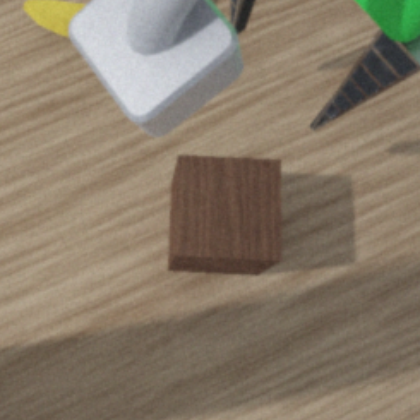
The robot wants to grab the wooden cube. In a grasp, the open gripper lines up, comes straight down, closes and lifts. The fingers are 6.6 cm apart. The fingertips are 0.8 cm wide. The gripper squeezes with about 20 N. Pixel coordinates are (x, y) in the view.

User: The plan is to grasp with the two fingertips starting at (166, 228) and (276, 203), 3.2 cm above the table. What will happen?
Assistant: It's held firmly, and lifts cleanly.
